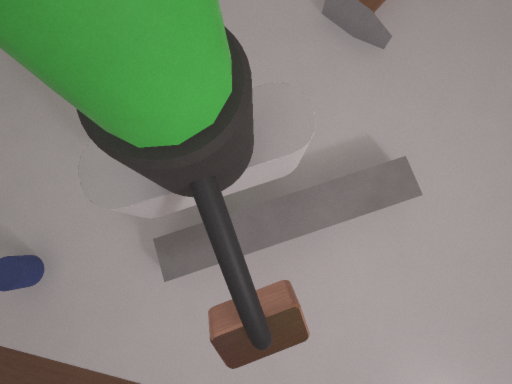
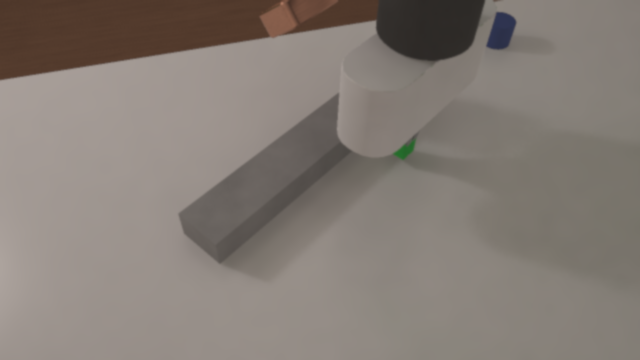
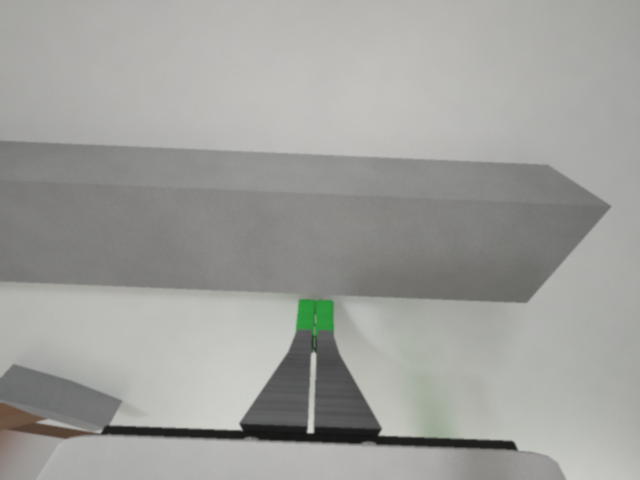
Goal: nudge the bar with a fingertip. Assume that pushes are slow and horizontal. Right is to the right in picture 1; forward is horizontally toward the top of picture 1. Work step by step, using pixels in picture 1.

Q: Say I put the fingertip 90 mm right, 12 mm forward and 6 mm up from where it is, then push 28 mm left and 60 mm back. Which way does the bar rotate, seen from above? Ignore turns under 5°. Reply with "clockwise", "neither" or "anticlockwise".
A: Center of mass: (288, 217)
Path: (307, 170) to (281, 227)
Looking along the push, its line passes 2 mm right of the center of mass.
That leaves almost no lever to turn it.
Answer: neither
